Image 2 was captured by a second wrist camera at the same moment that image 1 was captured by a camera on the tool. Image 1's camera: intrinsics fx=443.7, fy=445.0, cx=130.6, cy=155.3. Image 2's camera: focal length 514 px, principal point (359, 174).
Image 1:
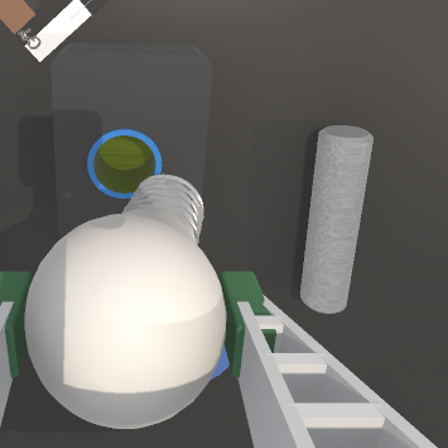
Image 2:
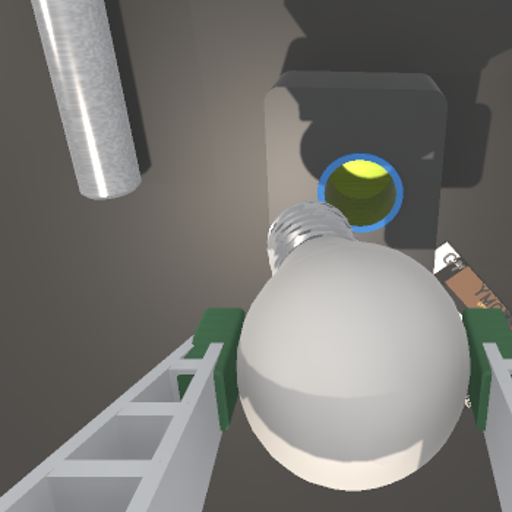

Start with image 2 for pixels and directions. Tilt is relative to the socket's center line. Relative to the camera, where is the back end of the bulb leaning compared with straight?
Toward the camera

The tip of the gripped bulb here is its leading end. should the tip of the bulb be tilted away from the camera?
no

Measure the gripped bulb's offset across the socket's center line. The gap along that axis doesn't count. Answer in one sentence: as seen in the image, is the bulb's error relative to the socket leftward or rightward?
Its error is leftward.

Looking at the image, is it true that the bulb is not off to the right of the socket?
Yes

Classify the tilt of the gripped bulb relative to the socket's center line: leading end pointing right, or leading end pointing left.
Left

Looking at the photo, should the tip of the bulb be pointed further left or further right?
It should be pointed further right.
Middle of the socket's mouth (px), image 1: (124, 165)
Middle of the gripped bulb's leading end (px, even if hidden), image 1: (168, 206)
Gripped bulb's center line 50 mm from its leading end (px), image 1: (131, 298)
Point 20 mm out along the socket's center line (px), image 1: (123, 185)
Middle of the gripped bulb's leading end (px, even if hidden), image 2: (308, 237)
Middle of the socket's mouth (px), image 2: (360, 194)
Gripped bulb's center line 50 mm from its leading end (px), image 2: (347, 340)
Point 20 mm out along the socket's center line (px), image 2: (360, 217)
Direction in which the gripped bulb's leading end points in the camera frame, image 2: [-0.26, -0.33, 0.91]
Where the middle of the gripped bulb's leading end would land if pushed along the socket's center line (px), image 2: (317, 191)
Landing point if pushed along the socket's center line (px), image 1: (161, 167)

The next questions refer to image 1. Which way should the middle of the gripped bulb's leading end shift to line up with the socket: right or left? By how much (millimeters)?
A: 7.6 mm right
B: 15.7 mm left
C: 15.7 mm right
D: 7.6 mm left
B

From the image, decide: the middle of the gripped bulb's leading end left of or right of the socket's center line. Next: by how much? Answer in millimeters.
Right, 15.7 mm
